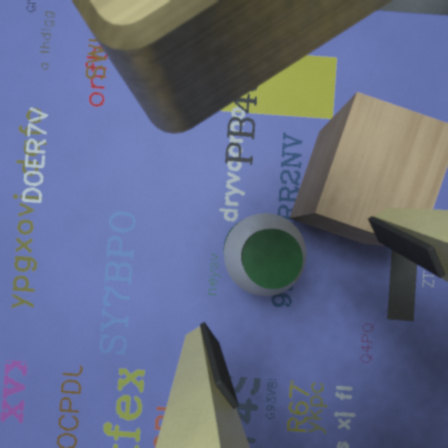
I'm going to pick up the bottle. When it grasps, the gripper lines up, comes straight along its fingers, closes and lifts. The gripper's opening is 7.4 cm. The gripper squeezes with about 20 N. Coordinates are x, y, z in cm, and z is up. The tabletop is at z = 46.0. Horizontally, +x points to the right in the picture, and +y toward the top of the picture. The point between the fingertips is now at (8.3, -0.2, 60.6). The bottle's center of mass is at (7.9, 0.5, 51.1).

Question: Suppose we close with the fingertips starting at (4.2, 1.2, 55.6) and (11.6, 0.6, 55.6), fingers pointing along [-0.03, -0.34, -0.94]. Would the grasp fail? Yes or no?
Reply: No
